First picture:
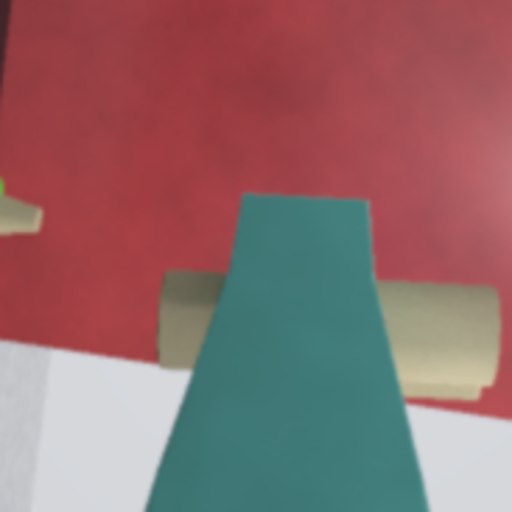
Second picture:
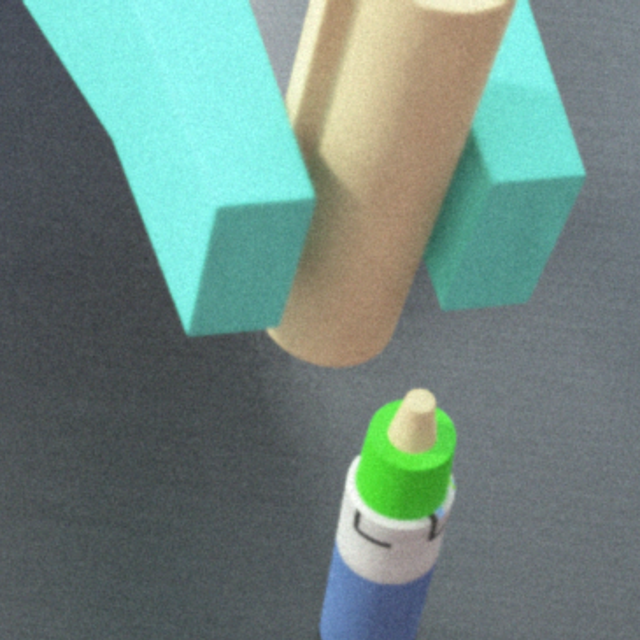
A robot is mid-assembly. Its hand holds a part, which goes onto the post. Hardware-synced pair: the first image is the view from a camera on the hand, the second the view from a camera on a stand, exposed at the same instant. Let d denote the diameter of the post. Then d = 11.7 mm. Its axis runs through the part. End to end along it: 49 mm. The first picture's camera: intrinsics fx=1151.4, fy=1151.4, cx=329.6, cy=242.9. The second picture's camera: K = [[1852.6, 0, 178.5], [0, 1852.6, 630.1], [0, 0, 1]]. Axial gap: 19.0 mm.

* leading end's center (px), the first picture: (163, 319)
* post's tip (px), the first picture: (38, 220)
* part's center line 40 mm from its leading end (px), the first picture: (432, 333)
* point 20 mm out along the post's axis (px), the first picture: (178, 242)
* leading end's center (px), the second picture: (326, 313)
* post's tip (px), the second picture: (420, 400)
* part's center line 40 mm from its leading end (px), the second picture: (418, 28)
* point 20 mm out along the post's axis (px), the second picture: (446, 286)
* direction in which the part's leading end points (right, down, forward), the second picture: [-0.14, 0.49, 0.86]
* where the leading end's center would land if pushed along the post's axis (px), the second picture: (310, 420)
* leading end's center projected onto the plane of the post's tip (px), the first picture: (35, 299)
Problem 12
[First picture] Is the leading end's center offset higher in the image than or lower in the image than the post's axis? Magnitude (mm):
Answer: lower, 11.3 mm
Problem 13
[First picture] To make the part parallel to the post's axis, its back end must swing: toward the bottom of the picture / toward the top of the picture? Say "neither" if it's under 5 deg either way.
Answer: down
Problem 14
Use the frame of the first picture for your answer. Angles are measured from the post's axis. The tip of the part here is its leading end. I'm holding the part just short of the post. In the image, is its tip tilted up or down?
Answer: Down
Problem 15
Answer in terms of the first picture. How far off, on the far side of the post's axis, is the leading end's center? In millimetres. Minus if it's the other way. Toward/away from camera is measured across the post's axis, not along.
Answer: 7.4
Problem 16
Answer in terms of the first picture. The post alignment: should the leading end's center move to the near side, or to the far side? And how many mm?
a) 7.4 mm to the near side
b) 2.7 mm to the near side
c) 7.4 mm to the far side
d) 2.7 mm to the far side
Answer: a
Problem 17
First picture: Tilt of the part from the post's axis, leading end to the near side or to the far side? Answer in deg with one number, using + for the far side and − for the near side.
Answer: 0.6
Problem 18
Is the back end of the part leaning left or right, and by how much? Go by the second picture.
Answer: Right, 6.2°
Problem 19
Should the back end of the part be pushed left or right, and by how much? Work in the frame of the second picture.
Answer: Left, 6.2°
